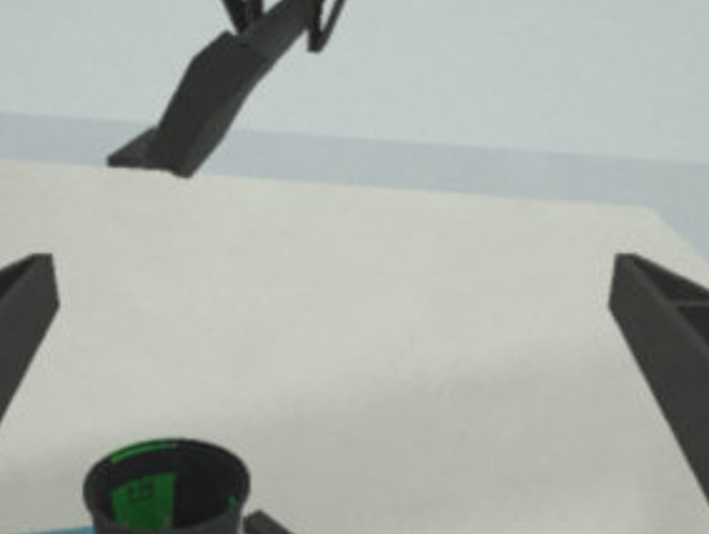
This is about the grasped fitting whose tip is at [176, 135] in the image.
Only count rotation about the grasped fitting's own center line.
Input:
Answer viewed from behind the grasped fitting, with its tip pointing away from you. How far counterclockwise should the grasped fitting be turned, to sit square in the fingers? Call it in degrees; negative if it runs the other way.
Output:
-30
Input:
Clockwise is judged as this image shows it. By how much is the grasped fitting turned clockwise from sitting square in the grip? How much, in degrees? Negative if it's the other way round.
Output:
30
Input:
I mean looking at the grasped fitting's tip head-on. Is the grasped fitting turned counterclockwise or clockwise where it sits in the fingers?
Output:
clockwise
